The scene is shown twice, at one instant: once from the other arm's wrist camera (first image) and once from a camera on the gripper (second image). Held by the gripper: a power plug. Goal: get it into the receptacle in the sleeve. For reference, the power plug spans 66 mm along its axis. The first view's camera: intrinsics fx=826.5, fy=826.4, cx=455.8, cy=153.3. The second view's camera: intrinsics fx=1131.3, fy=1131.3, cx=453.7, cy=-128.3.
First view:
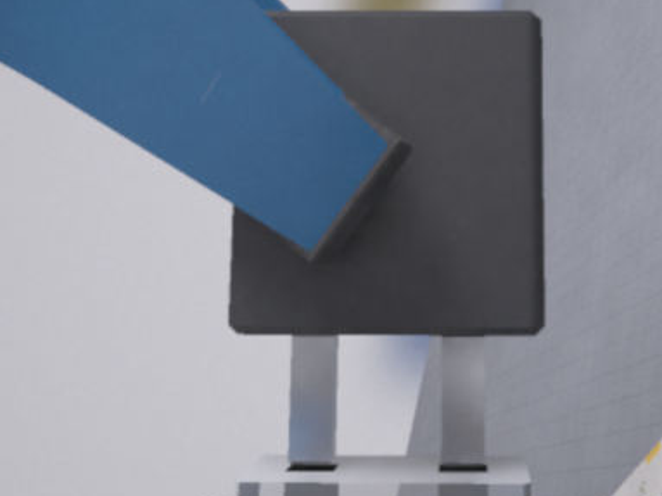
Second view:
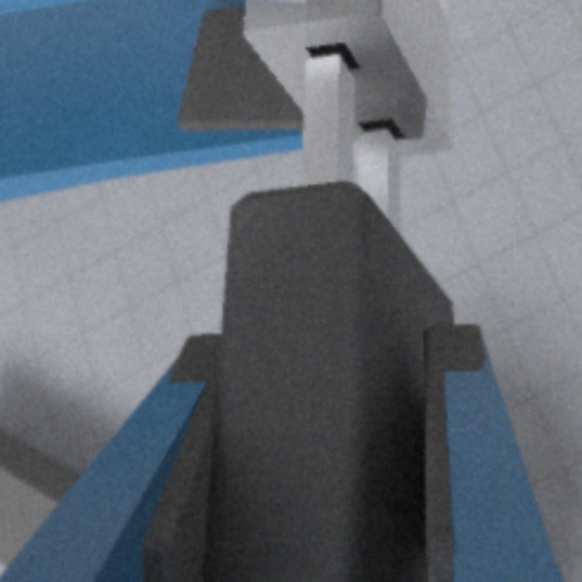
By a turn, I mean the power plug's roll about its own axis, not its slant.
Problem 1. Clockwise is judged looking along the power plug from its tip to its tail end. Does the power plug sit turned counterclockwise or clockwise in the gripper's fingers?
clockwise

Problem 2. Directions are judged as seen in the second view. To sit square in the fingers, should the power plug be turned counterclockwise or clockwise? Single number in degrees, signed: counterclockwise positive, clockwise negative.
-13

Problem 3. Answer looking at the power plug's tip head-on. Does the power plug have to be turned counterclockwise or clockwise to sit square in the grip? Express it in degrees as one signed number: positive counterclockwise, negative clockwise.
13

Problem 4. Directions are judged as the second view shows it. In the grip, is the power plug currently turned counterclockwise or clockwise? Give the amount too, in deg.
13 deg counterclockwise
